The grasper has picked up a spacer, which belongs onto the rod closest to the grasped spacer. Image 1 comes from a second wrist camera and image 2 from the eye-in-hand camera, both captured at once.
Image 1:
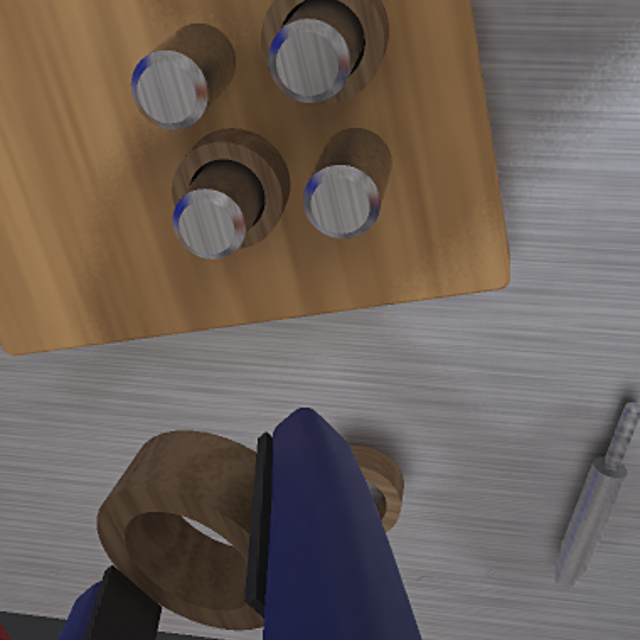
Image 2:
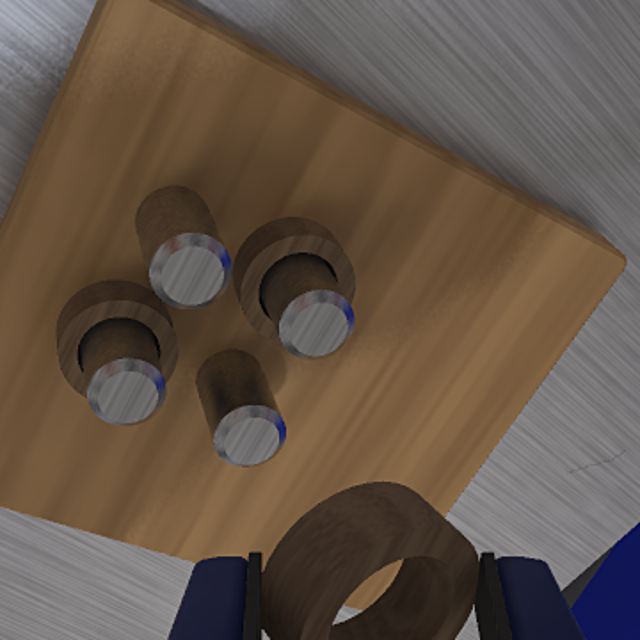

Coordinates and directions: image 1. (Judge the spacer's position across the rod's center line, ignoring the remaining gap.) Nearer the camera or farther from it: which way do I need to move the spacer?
Nearer the camera.

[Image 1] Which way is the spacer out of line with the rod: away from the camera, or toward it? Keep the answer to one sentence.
It is out of line away from the camera.

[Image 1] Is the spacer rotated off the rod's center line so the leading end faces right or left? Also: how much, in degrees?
Right, 8°

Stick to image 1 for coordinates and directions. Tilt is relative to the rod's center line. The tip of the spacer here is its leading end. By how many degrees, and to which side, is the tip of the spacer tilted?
8° to the right

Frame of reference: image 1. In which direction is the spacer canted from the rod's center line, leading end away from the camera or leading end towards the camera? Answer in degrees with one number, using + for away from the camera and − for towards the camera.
-14

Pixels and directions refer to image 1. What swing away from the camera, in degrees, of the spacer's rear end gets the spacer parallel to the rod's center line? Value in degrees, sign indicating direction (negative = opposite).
-14
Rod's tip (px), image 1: (340, 206)
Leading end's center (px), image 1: (223, 502)
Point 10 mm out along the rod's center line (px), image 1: (332, 227)
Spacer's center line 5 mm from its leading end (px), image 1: (205, 533)
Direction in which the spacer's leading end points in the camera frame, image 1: [0.38, -0.62, 0.69]
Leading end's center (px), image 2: (346, 568)
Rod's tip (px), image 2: (192, 276)
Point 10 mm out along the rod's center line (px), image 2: (201, 302)
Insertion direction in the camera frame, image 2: [-0.23, -0.57, 0.79]
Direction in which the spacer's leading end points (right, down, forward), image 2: [-0.50, -0.51, 0.70]
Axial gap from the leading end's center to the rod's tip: 82.2 mm
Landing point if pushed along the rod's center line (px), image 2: (219, 263)
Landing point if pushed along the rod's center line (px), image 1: (328, 229)

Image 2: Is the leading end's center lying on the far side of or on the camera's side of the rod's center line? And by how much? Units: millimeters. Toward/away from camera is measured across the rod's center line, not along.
Camera's side, 0.5 mm
